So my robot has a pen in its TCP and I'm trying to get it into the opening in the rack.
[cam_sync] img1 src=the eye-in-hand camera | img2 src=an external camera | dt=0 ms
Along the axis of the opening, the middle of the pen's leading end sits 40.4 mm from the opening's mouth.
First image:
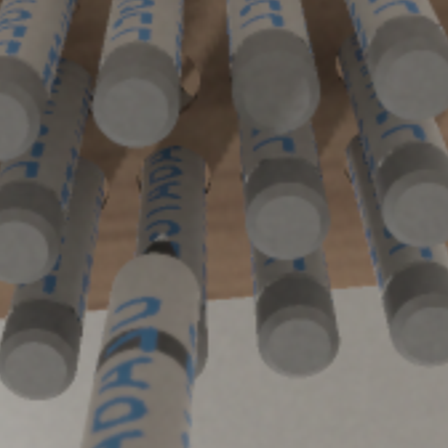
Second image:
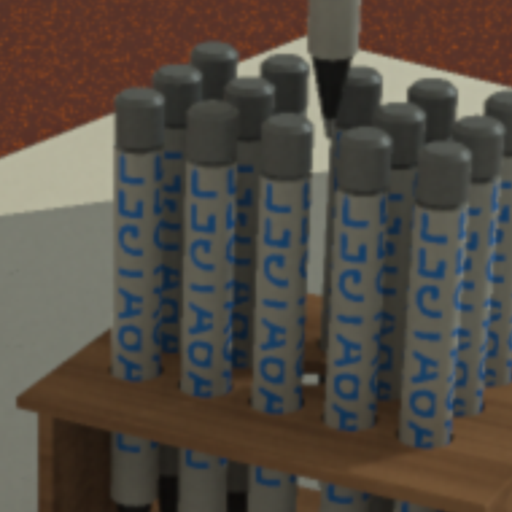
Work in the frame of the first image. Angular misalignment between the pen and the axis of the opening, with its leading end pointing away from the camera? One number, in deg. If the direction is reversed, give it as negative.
2.9

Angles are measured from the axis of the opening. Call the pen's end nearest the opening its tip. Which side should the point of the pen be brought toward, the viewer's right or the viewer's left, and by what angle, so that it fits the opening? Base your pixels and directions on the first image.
The viewer's left, 1.6°

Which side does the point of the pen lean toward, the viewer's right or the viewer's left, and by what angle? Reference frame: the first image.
The viewer's right, 1.6°

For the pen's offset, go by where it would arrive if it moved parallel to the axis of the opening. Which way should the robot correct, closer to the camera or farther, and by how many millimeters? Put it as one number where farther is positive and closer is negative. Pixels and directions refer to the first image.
-3.6 mm

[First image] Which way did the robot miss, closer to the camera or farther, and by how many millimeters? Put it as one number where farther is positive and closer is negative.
+3.6 mm

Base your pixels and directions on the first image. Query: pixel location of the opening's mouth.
(162, 83)

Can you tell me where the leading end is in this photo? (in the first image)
(163, 237)

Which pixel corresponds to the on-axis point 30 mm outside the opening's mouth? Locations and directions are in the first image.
(156, 168)

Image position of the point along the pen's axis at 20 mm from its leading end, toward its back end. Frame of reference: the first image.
(152, 314)

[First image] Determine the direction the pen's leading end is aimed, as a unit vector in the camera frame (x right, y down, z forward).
[0.05, -0.33, 0.94]

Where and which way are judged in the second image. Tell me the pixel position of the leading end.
(328, 138)

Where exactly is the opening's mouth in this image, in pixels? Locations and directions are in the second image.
(310, 372)

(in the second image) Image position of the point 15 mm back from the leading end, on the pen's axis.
(332, 51)

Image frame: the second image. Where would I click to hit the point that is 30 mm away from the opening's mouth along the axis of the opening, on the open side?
(318, 206)

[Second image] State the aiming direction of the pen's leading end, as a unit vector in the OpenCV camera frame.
[0.03, 0.83, 0.56]

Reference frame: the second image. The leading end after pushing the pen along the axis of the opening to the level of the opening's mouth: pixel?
(317, 363)

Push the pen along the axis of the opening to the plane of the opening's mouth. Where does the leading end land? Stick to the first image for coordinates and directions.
(170, 110)

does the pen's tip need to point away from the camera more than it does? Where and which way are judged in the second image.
no
